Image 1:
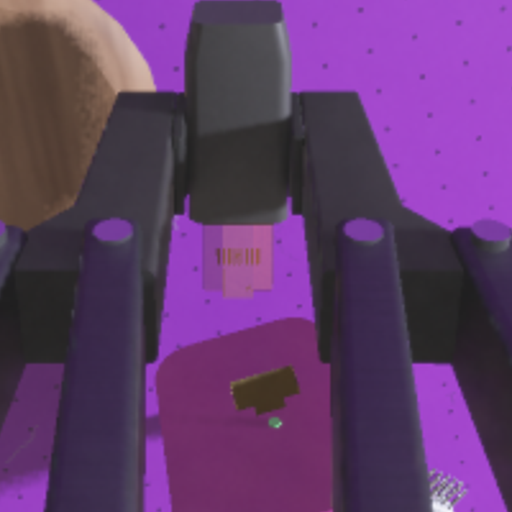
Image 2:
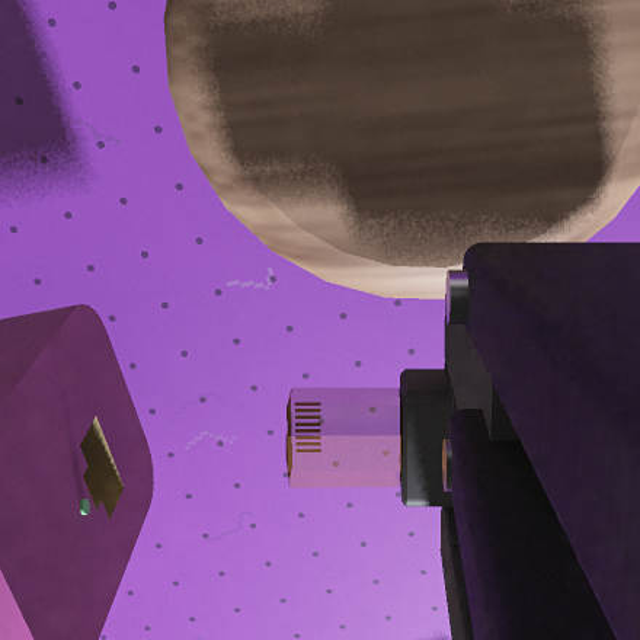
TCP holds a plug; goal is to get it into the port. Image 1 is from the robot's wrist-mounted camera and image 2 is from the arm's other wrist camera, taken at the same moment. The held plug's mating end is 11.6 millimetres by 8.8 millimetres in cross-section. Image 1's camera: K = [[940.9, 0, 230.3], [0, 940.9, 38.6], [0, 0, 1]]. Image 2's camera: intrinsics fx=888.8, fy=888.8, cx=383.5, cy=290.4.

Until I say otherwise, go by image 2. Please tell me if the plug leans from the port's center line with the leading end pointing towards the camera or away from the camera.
towards
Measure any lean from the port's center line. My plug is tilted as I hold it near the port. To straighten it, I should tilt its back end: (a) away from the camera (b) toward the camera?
b
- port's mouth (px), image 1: [264, 387]
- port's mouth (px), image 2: [102, 467]
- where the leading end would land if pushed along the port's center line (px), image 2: [103, 469]
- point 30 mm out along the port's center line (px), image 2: [316, 430]
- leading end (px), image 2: [289, 437]
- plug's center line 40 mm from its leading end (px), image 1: [237, 70]
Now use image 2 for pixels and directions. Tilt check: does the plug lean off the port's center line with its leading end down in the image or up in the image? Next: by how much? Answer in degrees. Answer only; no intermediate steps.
up, 9.5 deg
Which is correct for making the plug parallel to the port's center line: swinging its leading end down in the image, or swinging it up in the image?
down
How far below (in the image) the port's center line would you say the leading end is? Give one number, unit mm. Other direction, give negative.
0.2
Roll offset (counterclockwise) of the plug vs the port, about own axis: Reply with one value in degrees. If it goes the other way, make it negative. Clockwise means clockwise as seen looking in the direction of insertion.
-9.9
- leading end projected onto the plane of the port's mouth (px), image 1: [266, 387]
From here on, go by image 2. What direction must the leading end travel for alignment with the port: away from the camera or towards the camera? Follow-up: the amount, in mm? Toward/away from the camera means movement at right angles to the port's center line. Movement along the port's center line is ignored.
towards, 0.1 mm
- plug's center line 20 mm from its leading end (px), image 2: [438, 436]
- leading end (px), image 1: [238, 278]
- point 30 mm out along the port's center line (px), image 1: [232, 262]
